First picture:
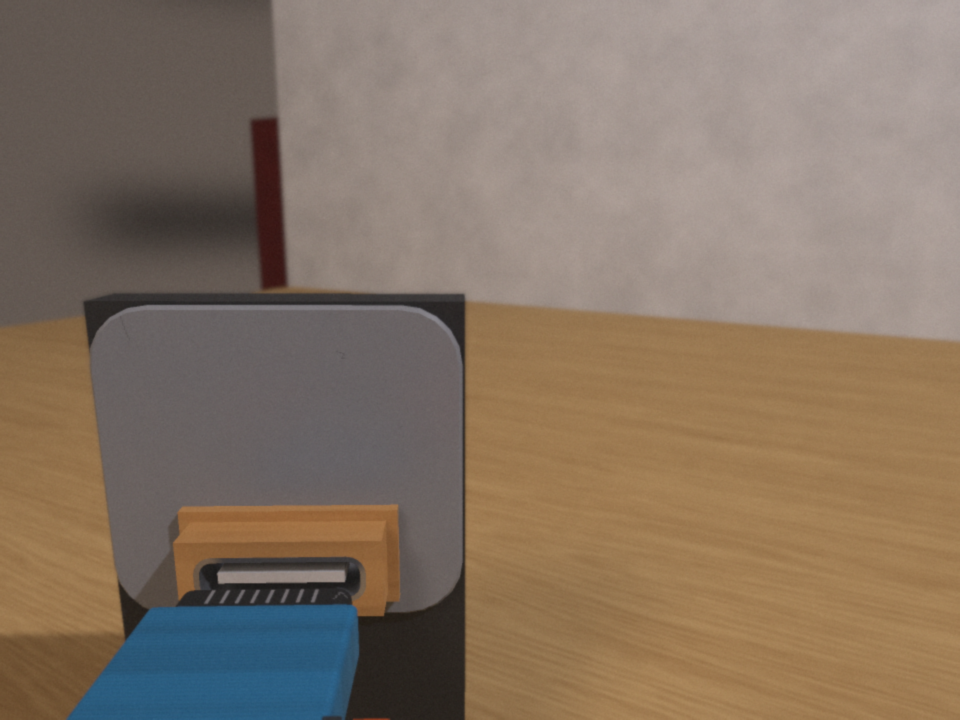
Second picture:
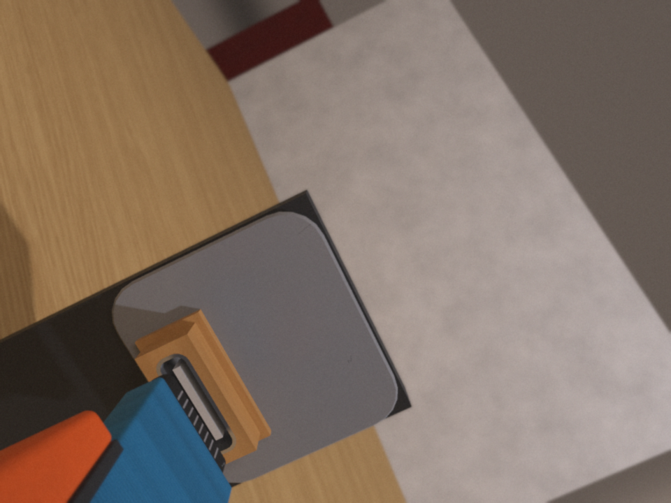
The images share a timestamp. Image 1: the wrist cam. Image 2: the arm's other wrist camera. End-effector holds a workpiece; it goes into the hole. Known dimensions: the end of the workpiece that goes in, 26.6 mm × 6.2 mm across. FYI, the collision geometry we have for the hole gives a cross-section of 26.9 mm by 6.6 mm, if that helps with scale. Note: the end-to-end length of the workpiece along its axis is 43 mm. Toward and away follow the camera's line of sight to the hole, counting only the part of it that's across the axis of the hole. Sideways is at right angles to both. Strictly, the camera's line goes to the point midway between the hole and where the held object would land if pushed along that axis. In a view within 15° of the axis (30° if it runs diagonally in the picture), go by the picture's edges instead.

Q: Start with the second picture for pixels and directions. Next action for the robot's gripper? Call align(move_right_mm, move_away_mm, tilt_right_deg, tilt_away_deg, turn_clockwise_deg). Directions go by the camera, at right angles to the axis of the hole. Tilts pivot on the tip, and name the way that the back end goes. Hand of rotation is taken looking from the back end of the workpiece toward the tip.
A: align(0.0, 0.0, 0, 0, 0)

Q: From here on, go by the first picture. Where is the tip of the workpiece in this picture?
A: [267, 606]

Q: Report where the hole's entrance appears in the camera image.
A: [280, 580]

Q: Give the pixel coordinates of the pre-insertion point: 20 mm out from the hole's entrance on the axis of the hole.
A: [244, 656]

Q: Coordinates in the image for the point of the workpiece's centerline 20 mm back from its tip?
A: [225, 695]

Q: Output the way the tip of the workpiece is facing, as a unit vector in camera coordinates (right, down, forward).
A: [-0.03, -0.22, 0.97]

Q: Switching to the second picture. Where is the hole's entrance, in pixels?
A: [197, 406]

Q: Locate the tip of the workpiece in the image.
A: [188, 424]

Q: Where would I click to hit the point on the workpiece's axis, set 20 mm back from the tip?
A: [159, 486]

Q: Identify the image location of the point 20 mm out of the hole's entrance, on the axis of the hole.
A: [172, 459]

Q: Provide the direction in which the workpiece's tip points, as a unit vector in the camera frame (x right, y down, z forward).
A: [-0.03, -0.22, 0.97]

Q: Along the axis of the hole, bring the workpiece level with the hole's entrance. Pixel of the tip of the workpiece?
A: [197, 406]

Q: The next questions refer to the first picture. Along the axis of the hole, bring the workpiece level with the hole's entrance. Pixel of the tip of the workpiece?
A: [280, 580]
